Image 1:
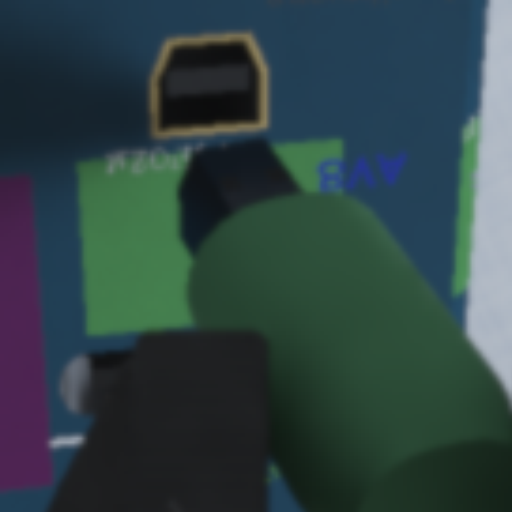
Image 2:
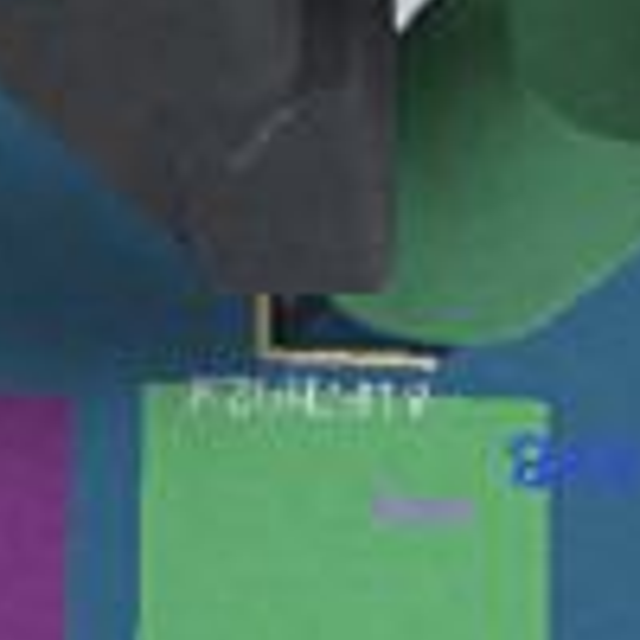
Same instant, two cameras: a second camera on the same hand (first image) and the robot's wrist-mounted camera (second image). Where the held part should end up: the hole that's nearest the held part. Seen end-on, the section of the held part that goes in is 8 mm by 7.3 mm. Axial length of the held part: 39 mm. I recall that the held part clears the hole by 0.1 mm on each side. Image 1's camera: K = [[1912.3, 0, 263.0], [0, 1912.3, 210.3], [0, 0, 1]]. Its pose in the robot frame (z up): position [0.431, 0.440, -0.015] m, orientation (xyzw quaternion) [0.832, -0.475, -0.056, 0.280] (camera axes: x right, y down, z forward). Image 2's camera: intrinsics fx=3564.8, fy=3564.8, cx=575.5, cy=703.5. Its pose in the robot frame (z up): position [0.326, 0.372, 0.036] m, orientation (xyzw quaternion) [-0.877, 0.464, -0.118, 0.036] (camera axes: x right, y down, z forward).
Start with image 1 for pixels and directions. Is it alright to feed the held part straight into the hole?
Not yet. Swing the held part's tail end 10° left and 3° closer to the camera, pivoting on its tip. Shift the held part 1 mm right and 3 mm closer to the camera. Then guide it straight in.
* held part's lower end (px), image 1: (227,183)
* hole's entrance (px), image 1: (209,85)
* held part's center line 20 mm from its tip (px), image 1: (326,332)
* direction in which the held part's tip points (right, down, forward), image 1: [-0.34, -0.50, 0.79]
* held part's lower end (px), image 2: (365,283)
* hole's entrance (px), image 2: (347,285)
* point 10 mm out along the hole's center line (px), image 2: (369,228)
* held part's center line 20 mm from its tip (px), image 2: (493,165)
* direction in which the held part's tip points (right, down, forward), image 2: [-0.34, 0.16, 0.93]
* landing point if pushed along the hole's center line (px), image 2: (343,338)
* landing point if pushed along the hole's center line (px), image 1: (207,118)
